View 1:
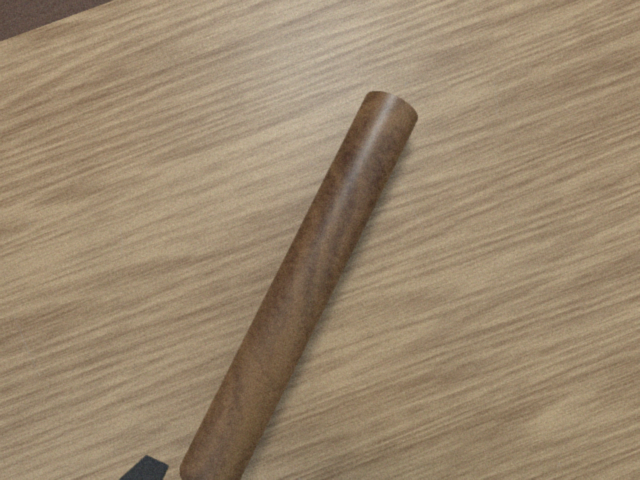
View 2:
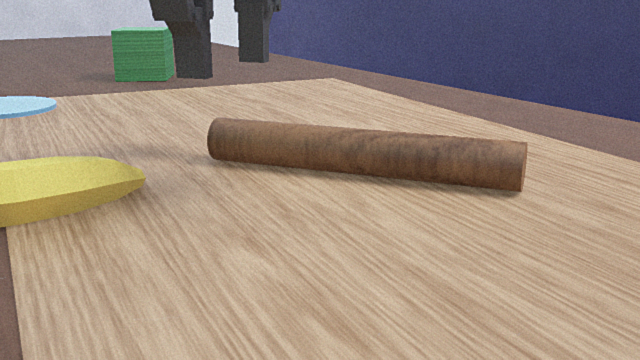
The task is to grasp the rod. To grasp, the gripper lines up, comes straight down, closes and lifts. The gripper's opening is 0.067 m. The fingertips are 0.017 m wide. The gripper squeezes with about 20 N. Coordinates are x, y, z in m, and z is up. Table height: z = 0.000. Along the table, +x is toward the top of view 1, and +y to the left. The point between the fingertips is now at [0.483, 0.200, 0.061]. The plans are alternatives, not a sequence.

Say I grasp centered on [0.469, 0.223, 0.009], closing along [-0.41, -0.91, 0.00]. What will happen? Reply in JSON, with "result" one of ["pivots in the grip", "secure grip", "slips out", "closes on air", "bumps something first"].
{"result": "secure grip"}

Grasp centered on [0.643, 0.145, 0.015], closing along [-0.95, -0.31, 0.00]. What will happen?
It slips out as the fingers close.

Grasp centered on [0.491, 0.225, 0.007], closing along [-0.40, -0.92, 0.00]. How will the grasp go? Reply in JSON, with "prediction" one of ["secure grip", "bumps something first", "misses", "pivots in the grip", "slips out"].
{"prediction": "secure grip"}

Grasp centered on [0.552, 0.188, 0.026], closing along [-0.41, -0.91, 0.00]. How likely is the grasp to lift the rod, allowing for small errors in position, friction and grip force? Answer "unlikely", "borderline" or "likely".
unlikely

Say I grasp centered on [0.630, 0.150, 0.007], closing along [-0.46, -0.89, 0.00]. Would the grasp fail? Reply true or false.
false
